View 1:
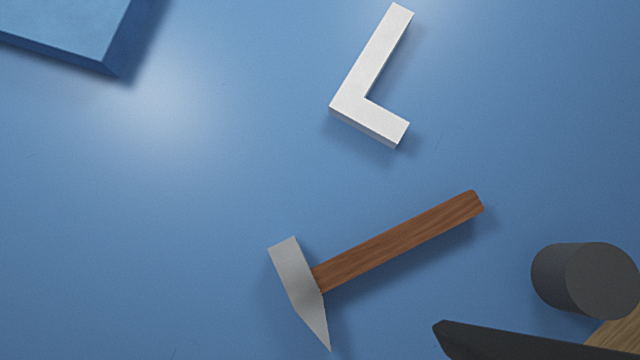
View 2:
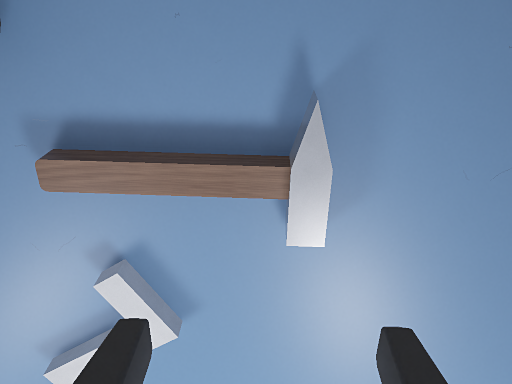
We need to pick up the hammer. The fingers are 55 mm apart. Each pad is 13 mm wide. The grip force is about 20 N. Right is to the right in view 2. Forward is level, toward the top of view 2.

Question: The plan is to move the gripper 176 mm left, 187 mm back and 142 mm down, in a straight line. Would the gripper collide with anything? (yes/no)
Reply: no

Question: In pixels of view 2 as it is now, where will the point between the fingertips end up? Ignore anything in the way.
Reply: (37, 369)
